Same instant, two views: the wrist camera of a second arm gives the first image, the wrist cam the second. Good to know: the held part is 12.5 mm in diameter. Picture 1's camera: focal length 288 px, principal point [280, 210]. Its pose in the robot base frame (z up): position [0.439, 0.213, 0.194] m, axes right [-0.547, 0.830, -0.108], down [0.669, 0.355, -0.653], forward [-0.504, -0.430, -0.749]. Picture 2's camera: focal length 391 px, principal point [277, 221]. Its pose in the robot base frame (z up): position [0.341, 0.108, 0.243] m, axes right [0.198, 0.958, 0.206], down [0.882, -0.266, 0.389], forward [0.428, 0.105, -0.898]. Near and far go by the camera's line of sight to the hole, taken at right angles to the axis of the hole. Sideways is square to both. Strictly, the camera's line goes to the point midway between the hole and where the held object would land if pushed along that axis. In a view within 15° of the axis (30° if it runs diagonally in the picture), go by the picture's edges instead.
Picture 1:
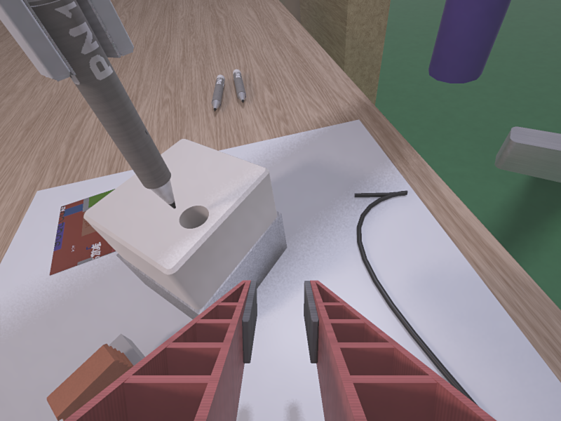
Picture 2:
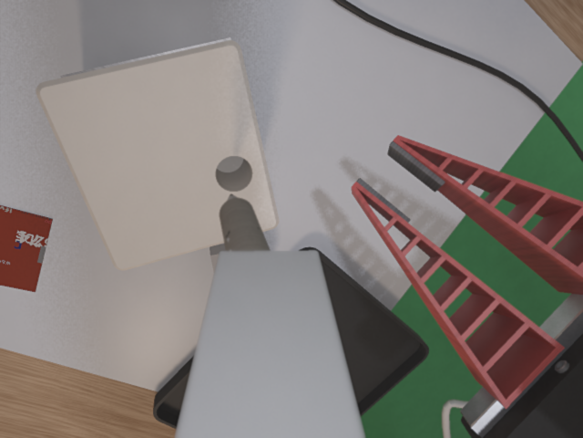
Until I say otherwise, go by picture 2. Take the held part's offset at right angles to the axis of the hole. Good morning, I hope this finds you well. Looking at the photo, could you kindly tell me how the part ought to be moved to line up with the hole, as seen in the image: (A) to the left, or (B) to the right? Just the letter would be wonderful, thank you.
B
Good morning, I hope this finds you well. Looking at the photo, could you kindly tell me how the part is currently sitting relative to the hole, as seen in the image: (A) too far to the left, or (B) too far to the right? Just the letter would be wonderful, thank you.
A
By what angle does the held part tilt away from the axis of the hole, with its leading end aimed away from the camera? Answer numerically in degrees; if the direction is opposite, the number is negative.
-1
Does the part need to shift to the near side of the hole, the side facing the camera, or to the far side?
near
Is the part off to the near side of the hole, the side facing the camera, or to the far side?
far
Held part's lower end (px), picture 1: [174, 207]
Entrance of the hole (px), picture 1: [194, 216]
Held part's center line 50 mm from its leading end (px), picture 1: [119, 116]
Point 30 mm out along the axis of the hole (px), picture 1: [171, 173]
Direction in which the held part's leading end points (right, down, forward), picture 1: [0.12, 0.64, 0.76]
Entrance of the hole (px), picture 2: [234, 174]
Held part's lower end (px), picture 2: [231, 195]
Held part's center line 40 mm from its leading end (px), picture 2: [244, 239]
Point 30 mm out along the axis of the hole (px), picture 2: [243, 198]
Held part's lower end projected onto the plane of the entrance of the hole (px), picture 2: [228, 187]
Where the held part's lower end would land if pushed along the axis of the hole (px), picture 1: [182, 220]
